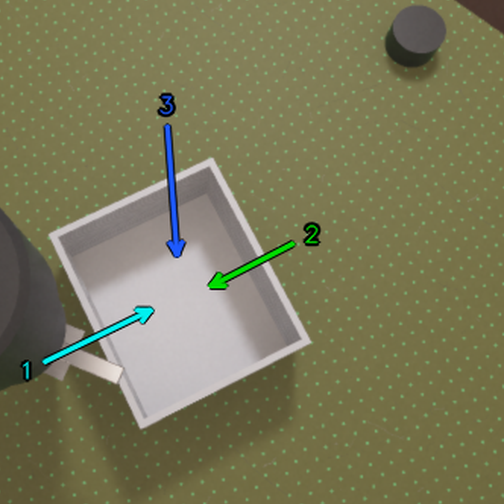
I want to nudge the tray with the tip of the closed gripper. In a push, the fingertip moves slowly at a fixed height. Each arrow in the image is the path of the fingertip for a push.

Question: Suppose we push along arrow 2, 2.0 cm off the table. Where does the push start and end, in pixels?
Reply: From (292, 243) to (211, 285)

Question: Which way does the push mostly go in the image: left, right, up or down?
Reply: left

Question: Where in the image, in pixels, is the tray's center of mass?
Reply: (178, 297)

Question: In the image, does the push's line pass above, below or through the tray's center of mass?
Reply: Through it

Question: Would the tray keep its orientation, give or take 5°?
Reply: Yes
